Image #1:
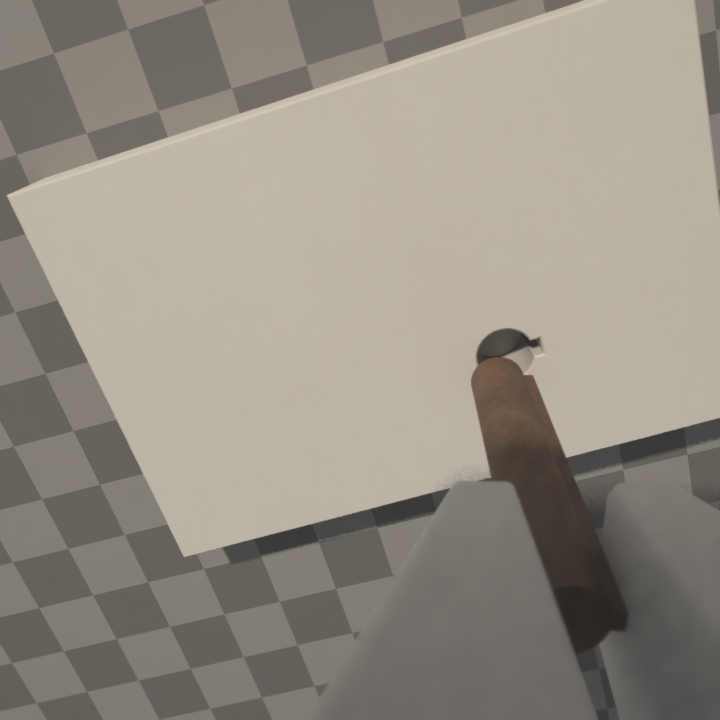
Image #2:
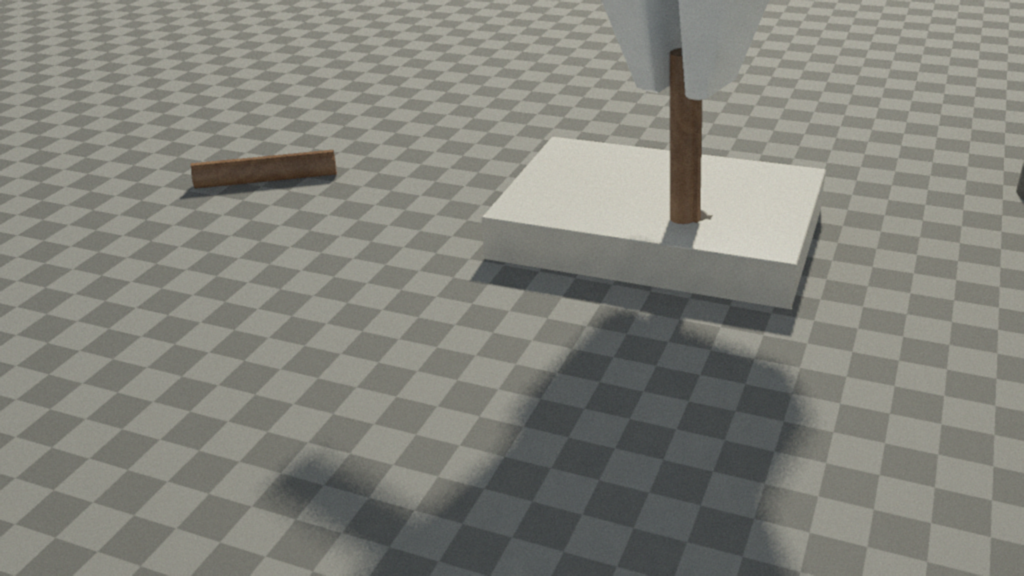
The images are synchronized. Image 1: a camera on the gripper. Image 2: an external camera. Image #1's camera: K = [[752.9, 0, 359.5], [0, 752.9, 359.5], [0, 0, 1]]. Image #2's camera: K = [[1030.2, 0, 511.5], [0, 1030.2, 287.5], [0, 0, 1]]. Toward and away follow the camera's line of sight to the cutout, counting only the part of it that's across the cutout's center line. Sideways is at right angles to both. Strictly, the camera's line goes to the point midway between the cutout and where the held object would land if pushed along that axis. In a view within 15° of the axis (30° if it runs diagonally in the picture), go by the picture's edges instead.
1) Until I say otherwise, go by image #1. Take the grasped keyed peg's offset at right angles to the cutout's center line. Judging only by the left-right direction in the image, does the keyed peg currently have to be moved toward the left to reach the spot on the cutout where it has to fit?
No

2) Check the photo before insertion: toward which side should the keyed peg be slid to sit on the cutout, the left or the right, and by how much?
The right, 2 mm

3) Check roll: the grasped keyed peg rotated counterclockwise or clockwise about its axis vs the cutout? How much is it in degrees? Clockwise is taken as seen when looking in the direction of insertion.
clockwise, 16°

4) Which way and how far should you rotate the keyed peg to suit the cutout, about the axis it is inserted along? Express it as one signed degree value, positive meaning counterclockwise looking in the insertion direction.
+16°

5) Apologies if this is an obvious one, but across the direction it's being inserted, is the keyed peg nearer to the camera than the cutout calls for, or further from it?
further

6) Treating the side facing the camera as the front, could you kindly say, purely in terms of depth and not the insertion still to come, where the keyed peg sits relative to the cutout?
Behind it
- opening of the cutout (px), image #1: x=505, y=356
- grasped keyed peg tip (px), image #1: x=497, y=381
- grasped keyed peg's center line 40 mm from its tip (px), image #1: x=549, y=560
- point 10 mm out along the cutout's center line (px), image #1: x=519, y=386
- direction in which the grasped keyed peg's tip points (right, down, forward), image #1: [0.04, -0.40, 0.92]
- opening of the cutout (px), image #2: x=692, y=214
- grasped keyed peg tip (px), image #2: x=683, y=218
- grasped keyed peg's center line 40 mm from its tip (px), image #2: x=684, y=82
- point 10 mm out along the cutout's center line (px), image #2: x=694, y=183
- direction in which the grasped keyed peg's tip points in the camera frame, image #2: [0.08, 0.86, 0.50]
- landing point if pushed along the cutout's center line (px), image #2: x=683, y=219
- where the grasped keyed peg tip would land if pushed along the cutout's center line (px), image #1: x=497, y=380

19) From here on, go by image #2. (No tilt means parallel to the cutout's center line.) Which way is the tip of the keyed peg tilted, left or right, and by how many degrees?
Right, 2 degrees

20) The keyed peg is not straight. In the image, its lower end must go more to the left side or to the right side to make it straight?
left
